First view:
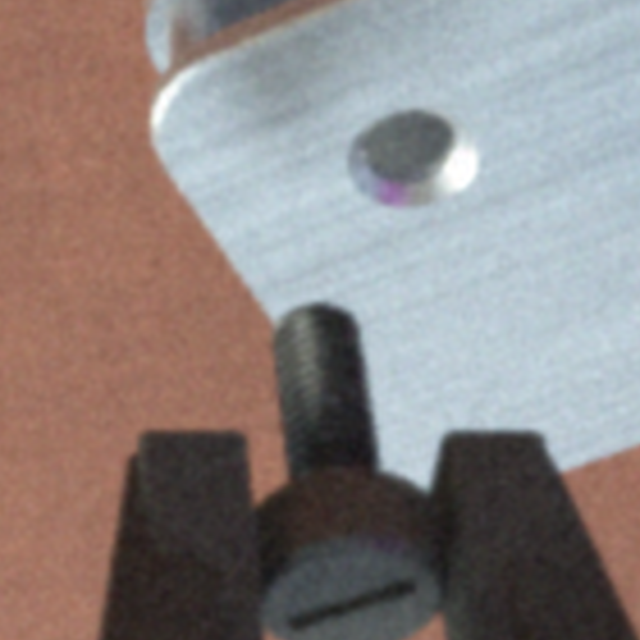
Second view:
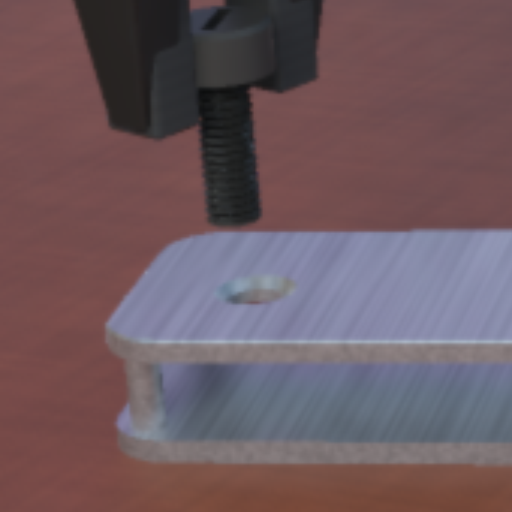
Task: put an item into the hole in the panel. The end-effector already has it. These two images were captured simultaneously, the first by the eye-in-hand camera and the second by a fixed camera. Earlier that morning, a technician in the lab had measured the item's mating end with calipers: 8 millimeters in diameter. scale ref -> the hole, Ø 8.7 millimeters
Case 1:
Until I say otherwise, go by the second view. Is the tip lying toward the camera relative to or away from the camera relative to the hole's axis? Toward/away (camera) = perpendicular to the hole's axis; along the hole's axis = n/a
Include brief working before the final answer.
The second view: tip at (234, 218), hole at (255, 289)
The first view: tip at (315, 332), hole at (412, 158)
Let g be the gap along the axis, d the offset away from the second view's camera, and s the offset to the right in the second view
s ≈ -2.0 mm
In the second view it looks 10.1 mm out along the axis: 0.94 g + 0.34 d = 10.1
In the first view it looks -11.3 mm across the axis (right is positive): 0.88 d + 0.48 s = -11.3
Solving: g = 15.0 mm, d = -11.8 mm
Final answer: Toward
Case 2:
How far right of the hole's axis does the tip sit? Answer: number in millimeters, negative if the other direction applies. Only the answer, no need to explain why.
-2.0
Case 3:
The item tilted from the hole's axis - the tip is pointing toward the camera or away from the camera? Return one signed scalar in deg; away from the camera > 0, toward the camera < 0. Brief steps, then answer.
If it were straight, the item would be seen about 71° from end-on
It's seen about 71° from end-on
Its tail end leans 71 - 71 = 0°
Final answer: 0
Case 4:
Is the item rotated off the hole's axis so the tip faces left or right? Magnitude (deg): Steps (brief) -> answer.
Tip at (234, 218)
20 mm back along its center line: (221, 82)
If it were straight, that would be at (221, 82)
The difference has a component of 0.0 px left
At about 7.31 px/mm, that's 0.0 / 7.31 = 0.0 mm
Its tail end leans asin(0.0 / 20) = 0° that way
Final answer: 0 degrees
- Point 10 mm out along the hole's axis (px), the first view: (428, 233)
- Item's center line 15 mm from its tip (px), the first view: (333, 465)
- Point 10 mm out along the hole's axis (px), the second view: (249, 224)
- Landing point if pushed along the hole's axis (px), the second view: (244, 319)
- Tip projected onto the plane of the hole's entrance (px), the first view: (299, 215)
